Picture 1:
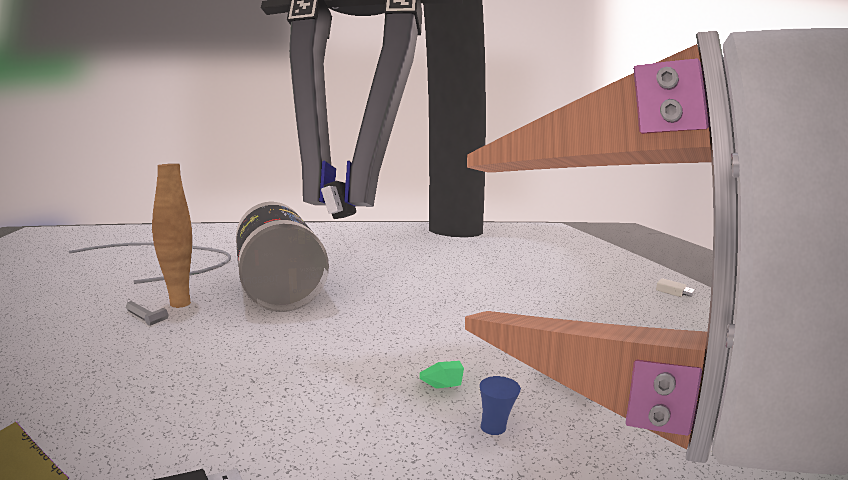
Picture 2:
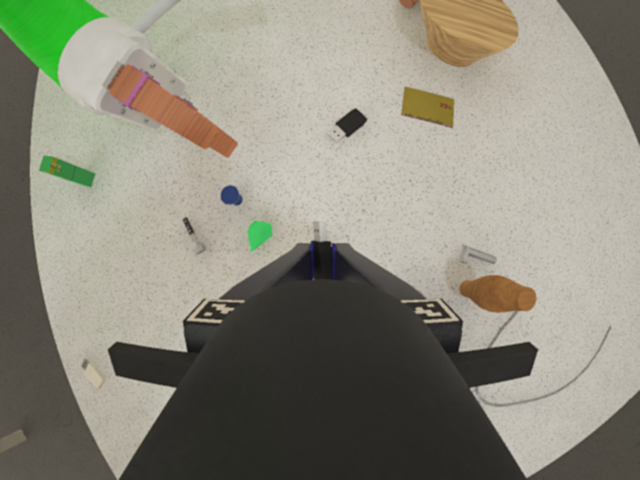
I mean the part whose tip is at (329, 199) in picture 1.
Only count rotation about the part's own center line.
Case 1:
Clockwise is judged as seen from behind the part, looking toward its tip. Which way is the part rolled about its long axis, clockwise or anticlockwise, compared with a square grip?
Clockwise

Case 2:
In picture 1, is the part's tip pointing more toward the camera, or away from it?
Toward
